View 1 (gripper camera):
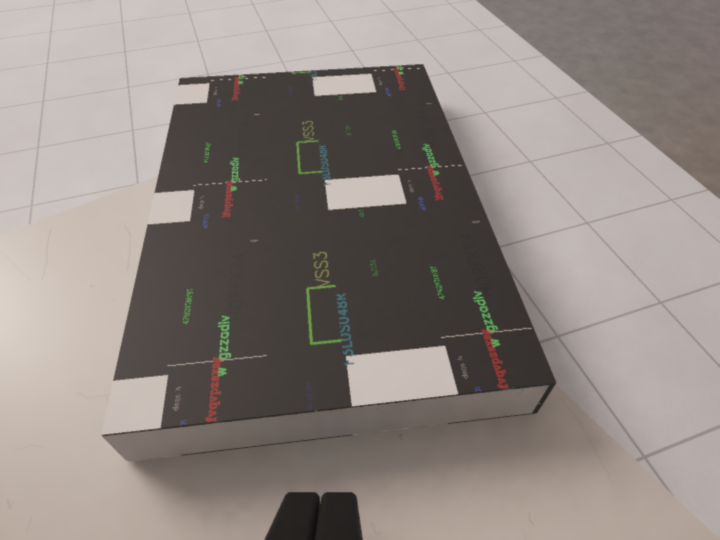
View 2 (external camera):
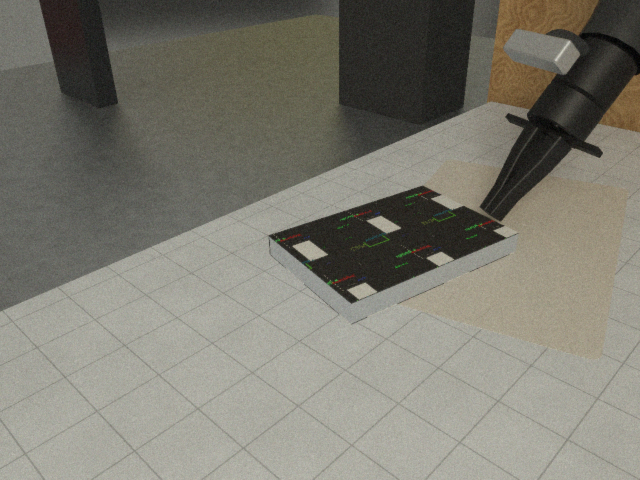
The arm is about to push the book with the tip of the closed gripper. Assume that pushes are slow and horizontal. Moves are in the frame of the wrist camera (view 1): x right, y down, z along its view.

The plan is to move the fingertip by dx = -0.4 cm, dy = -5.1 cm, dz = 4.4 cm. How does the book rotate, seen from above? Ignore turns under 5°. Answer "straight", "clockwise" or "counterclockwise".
straight

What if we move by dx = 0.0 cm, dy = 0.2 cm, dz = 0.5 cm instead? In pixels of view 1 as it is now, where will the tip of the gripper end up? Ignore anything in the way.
(322, 528)

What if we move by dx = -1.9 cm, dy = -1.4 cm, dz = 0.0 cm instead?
(247, 477)

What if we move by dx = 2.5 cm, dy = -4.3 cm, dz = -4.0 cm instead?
(440, 409)
